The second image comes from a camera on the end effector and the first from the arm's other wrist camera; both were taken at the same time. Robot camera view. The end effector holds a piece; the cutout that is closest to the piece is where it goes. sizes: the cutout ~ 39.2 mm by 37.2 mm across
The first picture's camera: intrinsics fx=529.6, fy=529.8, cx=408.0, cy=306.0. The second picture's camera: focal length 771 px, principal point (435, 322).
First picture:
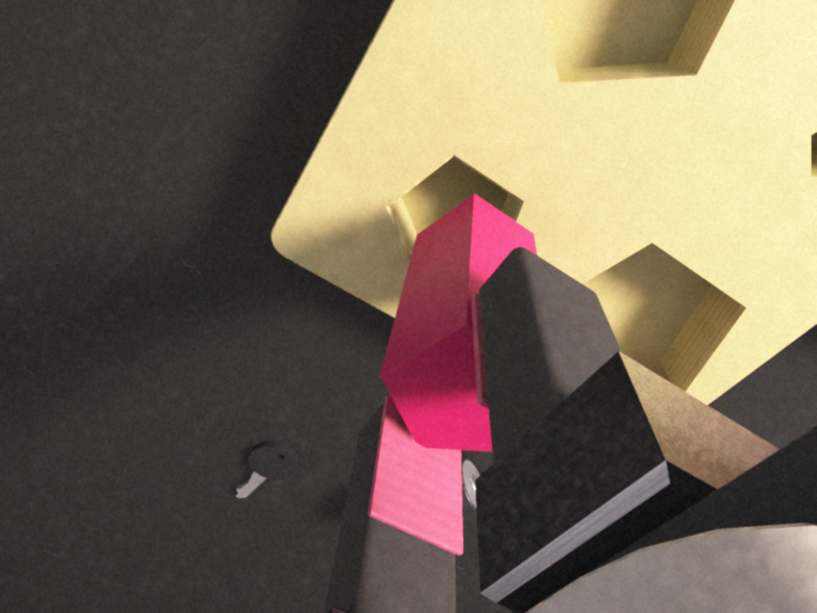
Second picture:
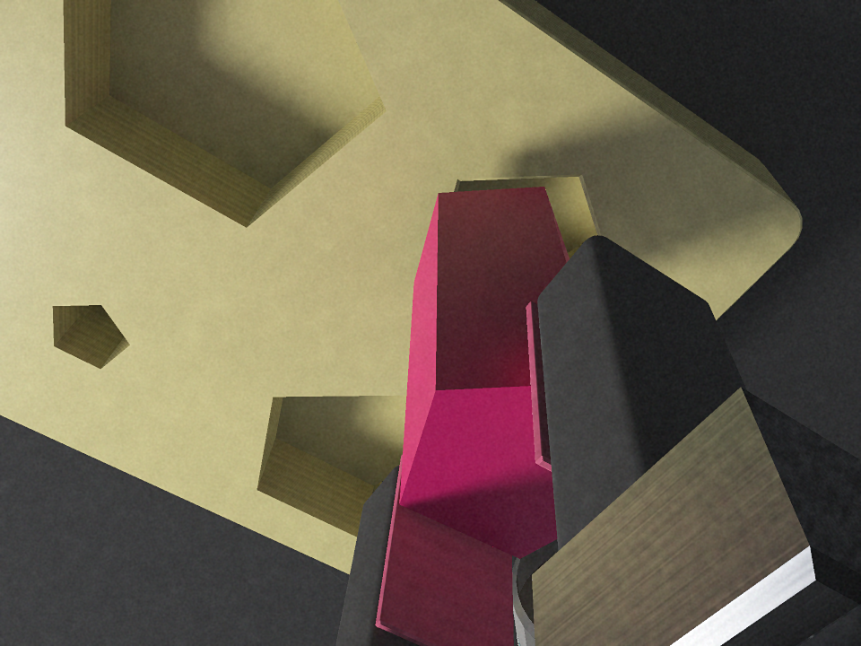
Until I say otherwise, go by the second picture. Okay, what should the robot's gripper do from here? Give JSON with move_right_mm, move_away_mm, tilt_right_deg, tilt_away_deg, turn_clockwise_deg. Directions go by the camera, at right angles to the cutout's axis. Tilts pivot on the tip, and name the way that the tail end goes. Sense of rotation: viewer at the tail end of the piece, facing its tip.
{"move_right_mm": 5.6, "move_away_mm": 4.5, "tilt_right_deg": -3, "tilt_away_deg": 0, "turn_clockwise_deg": 0}
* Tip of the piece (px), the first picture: (474, 250)
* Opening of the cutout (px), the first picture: (454, 224)
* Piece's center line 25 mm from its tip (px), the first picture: (472, 296)
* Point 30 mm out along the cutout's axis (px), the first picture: (455, 272)
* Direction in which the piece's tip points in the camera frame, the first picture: [0.13, -0.54, 0.83]
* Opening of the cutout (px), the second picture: (520, 252)
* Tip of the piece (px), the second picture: (493, 254)
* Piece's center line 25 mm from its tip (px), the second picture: (500, 320)
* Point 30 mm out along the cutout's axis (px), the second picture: (524, 328)
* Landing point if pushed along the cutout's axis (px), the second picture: (493, 234)
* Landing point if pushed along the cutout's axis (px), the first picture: (473, 237)
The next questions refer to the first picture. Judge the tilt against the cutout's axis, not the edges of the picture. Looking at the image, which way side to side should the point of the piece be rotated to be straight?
Left
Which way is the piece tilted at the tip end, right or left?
Right
